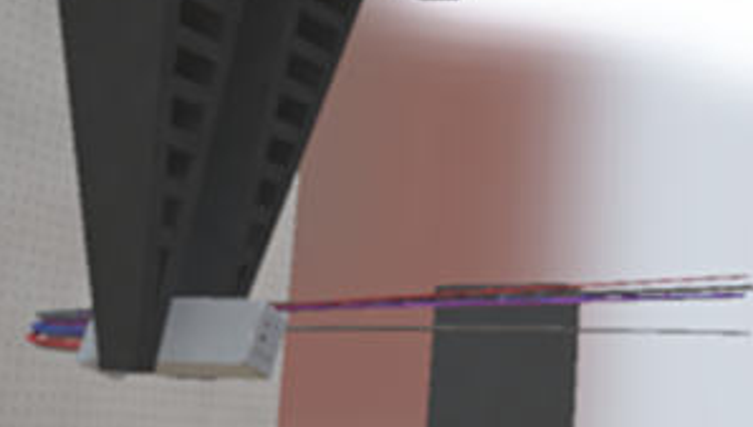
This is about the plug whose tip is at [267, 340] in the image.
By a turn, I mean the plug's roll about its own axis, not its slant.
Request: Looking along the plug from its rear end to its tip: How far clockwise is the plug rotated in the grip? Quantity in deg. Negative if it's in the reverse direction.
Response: -15.9

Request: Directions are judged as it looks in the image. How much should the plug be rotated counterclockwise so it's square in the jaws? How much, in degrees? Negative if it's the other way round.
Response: +15.9

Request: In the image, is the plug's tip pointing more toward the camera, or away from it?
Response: toward

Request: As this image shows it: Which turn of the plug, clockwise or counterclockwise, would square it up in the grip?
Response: counterclockwise

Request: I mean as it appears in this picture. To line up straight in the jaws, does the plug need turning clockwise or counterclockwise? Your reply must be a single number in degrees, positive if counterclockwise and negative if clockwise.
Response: +15.9
